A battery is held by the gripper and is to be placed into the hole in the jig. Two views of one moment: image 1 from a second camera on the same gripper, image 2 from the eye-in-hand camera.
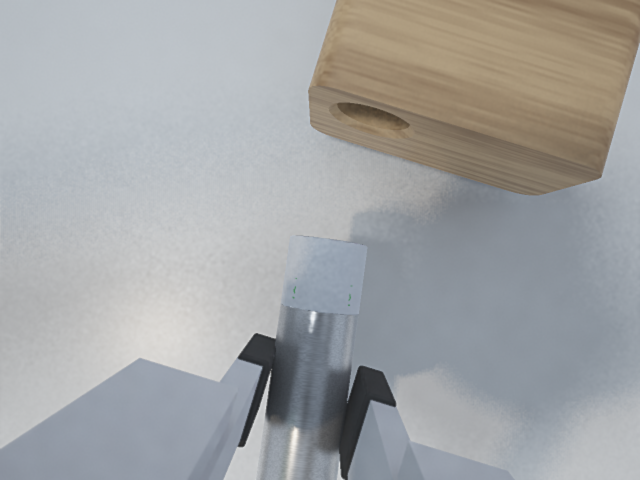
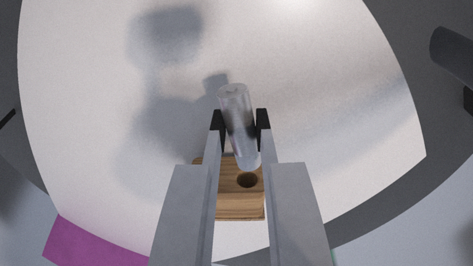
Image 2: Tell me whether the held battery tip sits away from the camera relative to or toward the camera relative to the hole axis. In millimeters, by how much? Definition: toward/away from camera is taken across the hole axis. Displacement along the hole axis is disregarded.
Toward, 11 mm
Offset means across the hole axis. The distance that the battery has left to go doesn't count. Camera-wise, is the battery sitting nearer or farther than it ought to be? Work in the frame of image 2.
nearer
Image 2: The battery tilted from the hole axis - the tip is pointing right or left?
Right
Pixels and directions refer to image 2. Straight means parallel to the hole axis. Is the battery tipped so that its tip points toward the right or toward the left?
Its tip points toward the right.
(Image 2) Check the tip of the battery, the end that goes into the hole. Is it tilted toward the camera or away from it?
Away from it
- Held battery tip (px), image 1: [328, 240]
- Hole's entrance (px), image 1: [371, 121]
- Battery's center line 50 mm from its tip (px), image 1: [303, 429]
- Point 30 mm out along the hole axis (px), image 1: [341, 218]
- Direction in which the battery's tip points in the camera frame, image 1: [0.14, -0.99, 0.06]
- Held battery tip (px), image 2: [249, 162]
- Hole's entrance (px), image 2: [247, 178]
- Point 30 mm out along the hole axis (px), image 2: [247, 158]
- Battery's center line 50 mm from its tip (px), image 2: [238, 115]
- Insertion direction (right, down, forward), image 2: [0.03, 0.77, 0.64]
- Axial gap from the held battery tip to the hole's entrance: 38 mm
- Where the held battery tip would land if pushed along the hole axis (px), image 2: [249, 186]
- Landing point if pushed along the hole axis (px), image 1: [369, 108]
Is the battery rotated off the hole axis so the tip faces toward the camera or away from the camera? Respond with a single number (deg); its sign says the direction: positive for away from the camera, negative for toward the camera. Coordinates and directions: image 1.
+1.1
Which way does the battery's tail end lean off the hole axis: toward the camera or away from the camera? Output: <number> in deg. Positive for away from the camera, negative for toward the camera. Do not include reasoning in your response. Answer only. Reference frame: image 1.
-1.1
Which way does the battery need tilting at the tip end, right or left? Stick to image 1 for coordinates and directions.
Right
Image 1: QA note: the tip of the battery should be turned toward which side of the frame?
Right
